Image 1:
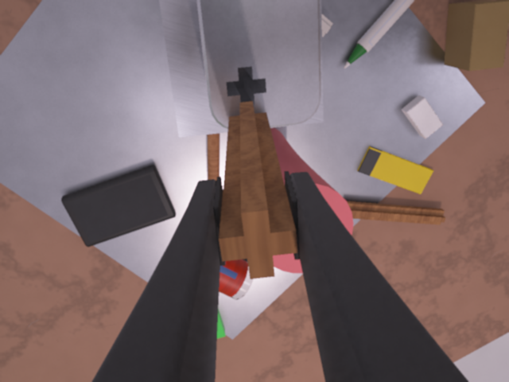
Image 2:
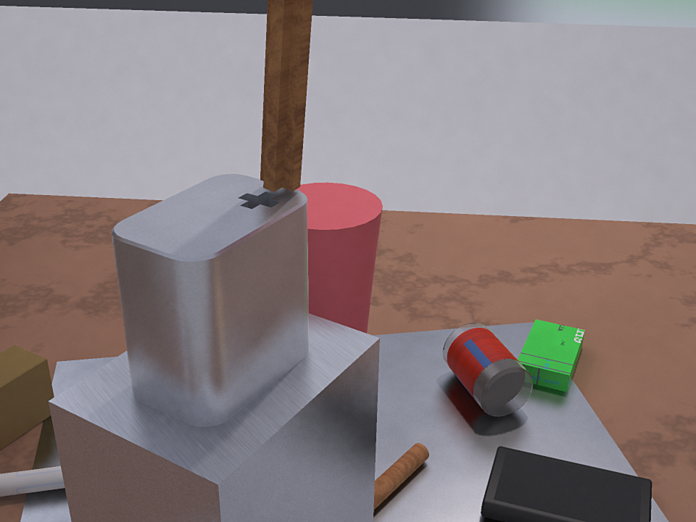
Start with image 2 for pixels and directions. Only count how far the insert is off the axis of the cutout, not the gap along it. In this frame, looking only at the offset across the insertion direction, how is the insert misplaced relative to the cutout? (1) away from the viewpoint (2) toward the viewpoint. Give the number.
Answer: 1
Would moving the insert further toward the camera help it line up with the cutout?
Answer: Yes
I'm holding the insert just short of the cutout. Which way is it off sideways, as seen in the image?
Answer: Right.
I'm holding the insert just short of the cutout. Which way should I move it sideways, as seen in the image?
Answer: Left.
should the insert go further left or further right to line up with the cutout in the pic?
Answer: further left
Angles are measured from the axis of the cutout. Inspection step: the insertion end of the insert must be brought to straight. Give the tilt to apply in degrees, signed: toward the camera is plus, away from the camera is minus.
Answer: 3°
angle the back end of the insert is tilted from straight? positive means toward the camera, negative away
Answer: +3°
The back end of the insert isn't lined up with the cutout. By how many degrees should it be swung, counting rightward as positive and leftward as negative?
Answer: -4°
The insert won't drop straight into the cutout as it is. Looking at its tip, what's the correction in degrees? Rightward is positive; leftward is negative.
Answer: +4°
